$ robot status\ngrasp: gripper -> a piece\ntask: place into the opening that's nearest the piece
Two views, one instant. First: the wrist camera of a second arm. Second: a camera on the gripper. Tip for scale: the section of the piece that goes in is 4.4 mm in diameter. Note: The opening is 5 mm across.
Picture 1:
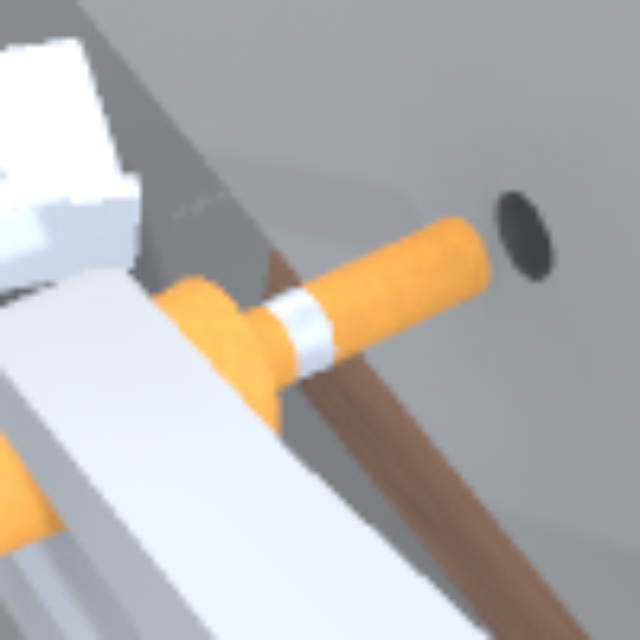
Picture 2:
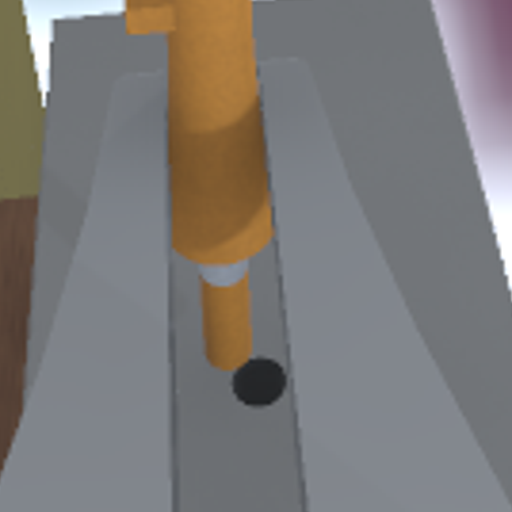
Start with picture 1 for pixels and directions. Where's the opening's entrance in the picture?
(524, 236)
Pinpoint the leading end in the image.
(466, 254)
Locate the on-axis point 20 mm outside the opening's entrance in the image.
(199, 386)
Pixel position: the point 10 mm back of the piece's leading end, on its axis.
(309, 328)
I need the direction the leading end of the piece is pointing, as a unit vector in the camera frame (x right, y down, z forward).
[0.87, -0.44, 0.24]
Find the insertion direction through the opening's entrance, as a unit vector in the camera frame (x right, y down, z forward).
[0.87, -0.43, 0.22]
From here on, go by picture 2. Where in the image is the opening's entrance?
(259, 381)
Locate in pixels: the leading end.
(228, 350)
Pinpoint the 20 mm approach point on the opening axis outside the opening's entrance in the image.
(247, 205)
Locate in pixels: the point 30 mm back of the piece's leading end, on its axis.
(212, 83)
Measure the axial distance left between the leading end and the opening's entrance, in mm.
1.7 mm
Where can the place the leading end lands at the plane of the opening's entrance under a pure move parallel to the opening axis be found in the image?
(229, 364)
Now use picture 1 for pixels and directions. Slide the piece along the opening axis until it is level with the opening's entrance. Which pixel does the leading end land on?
(493, 241)
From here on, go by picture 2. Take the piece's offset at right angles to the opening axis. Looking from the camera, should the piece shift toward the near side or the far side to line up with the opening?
Near side
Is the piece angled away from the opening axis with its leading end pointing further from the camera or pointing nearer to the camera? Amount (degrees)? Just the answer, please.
further, 1 degree
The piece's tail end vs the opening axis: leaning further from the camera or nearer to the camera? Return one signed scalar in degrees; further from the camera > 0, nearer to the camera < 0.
-1
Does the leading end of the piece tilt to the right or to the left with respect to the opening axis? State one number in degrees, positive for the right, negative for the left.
-1
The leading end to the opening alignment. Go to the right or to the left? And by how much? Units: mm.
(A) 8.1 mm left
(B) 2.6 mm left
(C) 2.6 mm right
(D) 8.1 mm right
C
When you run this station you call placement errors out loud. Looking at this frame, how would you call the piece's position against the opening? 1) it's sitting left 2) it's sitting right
1
